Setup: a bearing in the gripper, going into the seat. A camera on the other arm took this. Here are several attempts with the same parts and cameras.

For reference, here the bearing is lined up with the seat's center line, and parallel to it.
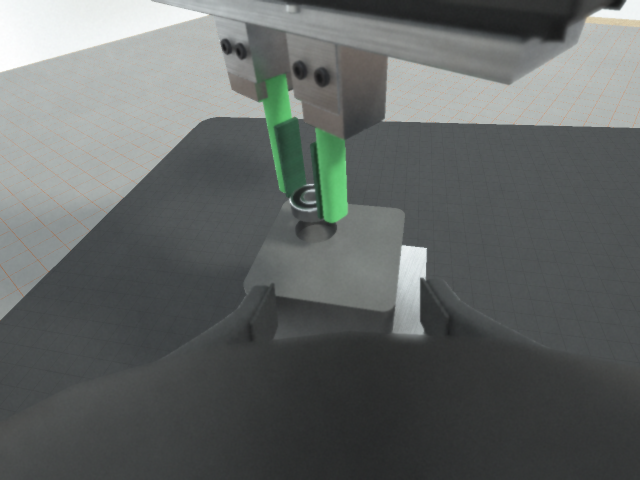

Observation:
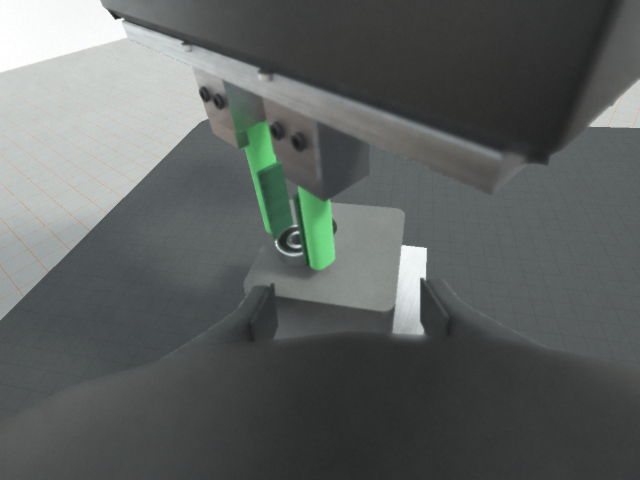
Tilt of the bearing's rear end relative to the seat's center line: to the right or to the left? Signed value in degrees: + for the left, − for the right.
-2.1

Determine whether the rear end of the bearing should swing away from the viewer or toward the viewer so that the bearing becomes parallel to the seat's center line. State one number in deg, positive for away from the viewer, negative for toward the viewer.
-1.4

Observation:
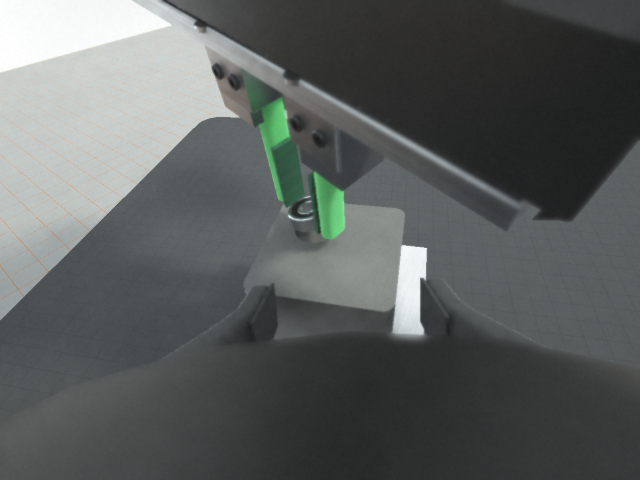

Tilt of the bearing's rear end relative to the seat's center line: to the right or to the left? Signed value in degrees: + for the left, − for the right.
9.0

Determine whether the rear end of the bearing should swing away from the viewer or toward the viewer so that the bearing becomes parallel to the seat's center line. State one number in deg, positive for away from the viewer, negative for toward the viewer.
-7.5

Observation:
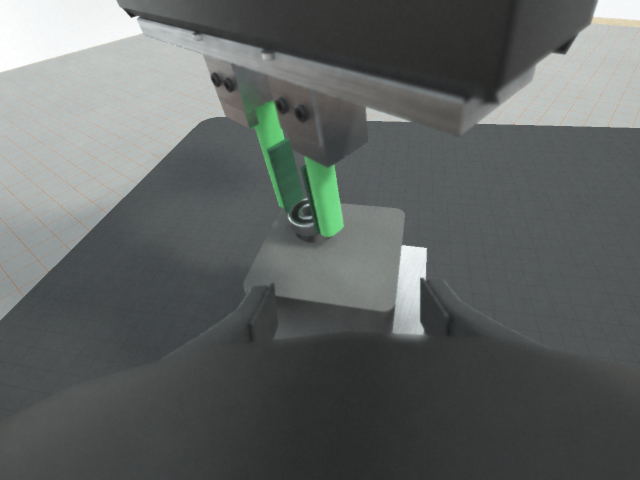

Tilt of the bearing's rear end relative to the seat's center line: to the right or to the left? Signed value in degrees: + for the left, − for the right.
4.5

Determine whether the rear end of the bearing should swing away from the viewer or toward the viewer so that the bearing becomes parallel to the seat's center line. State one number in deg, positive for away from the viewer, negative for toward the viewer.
1.5

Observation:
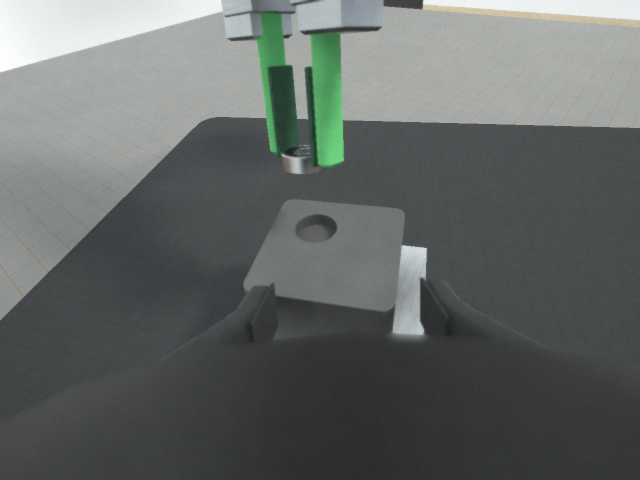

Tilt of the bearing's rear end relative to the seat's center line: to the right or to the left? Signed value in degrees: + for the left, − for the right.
-2.5

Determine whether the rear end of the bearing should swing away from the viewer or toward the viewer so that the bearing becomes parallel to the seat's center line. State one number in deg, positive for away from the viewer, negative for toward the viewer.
-14.5

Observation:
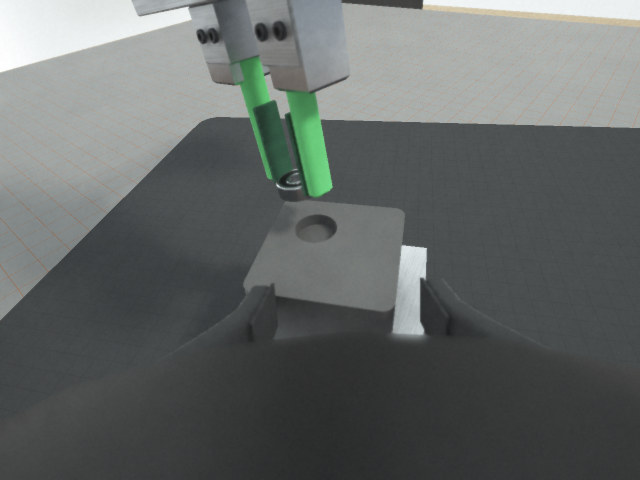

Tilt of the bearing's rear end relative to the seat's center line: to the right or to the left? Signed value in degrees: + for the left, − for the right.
4.9

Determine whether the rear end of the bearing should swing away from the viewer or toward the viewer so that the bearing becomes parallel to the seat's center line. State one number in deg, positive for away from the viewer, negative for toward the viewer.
-7.5

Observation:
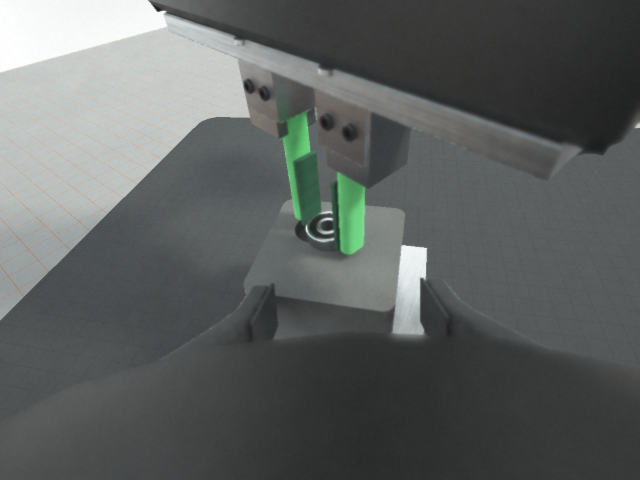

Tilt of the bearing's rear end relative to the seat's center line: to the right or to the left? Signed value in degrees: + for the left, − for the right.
-0.5

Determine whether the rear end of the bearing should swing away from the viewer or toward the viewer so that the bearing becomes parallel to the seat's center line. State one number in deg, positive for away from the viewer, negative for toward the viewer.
1.6

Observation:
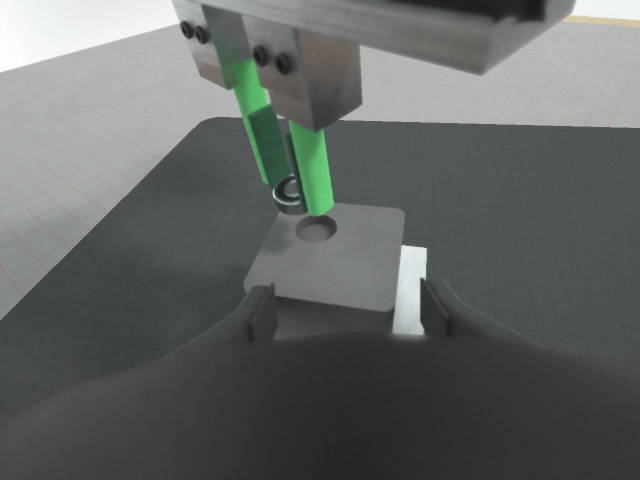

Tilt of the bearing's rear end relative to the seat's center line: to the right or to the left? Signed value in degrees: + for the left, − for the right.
3.6

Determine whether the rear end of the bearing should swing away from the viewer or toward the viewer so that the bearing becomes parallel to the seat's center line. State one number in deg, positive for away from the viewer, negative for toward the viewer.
4.1
